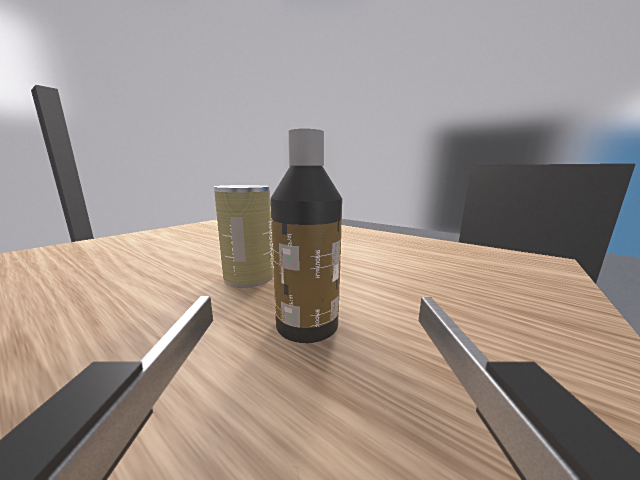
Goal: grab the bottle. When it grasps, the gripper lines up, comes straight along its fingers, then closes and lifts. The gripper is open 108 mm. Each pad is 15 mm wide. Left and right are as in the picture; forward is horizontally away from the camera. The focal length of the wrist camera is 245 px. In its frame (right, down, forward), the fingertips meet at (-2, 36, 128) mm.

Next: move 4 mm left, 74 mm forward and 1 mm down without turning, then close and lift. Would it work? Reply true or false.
false

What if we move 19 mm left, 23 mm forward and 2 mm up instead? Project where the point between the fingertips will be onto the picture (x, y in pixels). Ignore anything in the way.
(285, 285)

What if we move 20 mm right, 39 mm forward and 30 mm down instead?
(345, 317)

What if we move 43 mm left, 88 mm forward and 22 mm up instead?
(267, 230)

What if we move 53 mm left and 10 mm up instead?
(212, 291)

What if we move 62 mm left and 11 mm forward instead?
(207, 297)

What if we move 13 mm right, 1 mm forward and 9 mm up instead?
(341, 291)

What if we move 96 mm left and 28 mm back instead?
(82, 343)

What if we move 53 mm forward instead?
(317, 270)
